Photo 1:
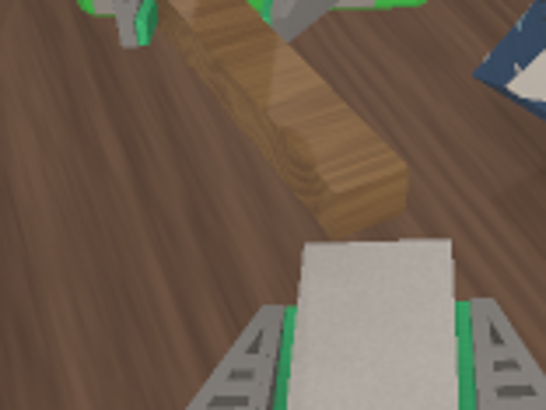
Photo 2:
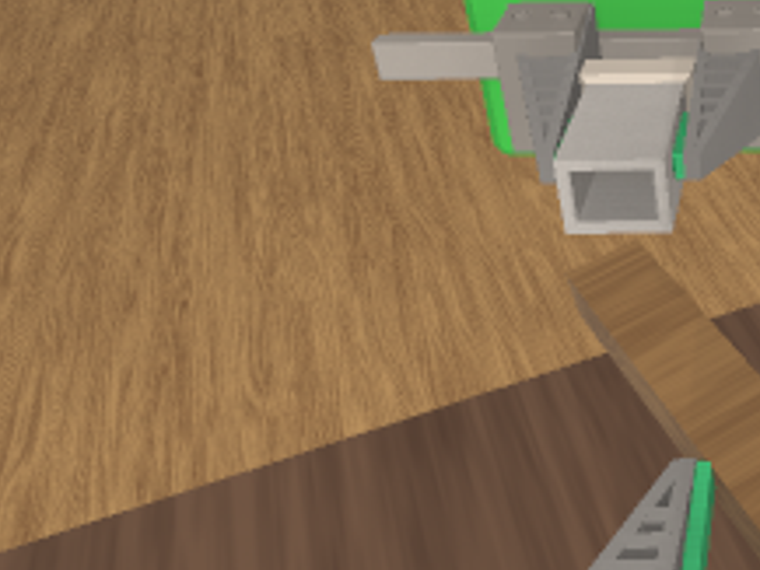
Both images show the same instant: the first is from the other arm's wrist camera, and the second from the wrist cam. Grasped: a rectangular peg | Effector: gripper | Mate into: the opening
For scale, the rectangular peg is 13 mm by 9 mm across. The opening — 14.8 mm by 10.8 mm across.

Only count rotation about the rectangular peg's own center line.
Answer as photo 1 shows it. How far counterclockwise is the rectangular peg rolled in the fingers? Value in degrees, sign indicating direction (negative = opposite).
-8

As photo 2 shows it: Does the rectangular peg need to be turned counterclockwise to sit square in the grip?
no

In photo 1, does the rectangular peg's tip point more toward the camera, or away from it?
toward
